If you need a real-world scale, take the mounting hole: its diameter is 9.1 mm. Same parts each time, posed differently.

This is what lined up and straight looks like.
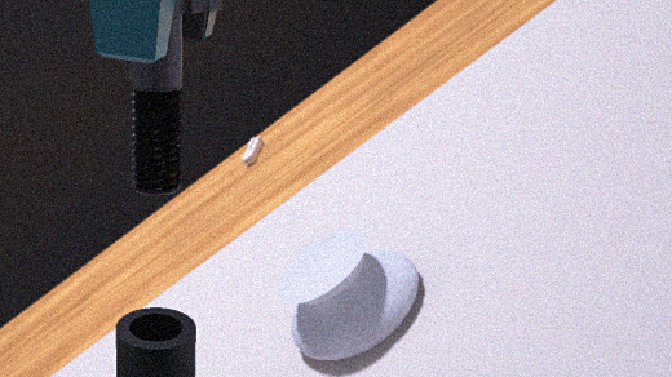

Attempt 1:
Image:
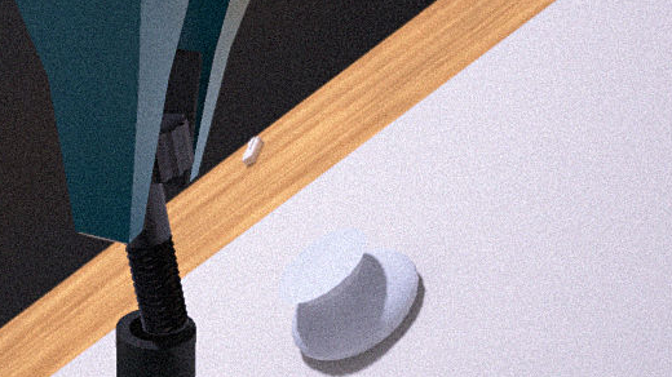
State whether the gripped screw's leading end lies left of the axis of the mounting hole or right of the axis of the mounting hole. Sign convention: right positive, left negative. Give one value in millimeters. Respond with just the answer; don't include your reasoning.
2
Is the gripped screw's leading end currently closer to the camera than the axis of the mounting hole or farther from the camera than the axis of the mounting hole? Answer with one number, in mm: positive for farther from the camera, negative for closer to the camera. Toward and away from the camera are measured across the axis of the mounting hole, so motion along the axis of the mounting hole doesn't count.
-1
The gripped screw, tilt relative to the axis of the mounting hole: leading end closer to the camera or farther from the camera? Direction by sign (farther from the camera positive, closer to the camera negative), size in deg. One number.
1
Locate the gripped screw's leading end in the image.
(166, 324)
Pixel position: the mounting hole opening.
(155, 327)
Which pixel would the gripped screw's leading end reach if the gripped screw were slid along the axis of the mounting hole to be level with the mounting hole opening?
(165, 329)

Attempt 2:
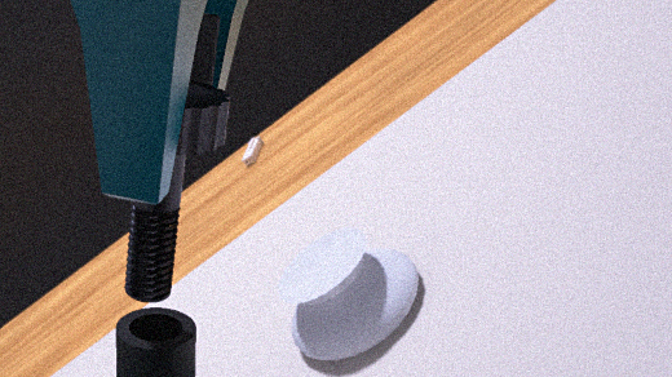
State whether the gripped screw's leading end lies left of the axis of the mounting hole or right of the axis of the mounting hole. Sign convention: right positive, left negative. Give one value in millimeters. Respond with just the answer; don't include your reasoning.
-1
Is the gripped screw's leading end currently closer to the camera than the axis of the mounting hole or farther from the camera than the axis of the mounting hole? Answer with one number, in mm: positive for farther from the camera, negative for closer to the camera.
0
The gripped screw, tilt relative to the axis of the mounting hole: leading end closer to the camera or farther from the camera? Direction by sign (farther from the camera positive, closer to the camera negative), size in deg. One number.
4
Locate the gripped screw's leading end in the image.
(147, 291)
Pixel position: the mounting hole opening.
(155, 327)
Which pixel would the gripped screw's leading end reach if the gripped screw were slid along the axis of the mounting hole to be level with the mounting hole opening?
(147, 326)

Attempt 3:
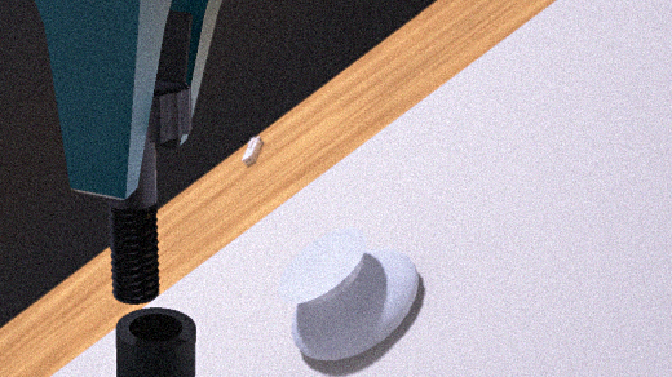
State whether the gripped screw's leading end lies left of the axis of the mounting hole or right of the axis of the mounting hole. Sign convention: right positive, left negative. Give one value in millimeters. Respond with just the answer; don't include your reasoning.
-3
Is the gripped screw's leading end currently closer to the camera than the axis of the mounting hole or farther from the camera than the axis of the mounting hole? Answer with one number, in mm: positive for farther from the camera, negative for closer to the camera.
-1
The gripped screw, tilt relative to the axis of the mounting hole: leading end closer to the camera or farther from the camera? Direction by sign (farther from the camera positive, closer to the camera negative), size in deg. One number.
-1
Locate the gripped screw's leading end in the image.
(136, 294)
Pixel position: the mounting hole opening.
(155, 327)
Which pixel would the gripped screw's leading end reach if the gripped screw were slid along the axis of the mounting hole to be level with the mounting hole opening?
(136, 329)
